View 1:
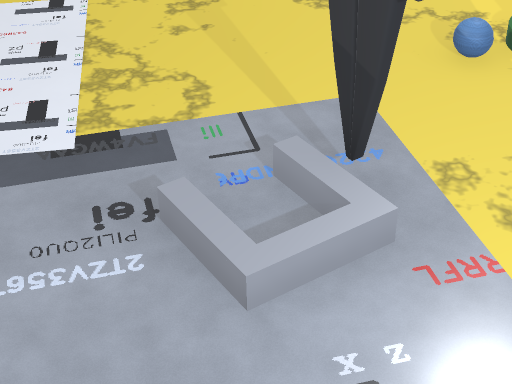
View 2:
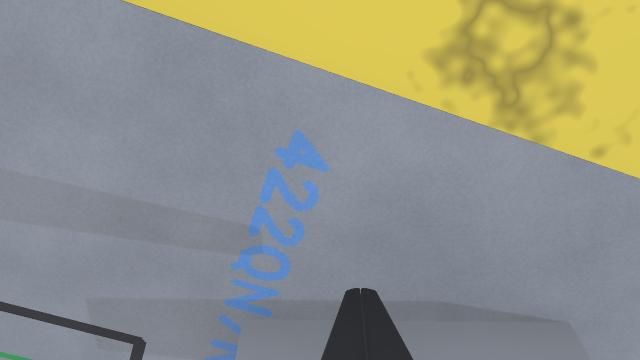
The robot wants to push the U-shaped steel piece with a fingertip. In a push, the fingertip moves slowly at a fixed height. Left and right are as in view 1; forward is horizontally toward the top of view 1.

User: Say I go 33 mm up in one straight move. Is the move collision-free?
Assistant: Yes.
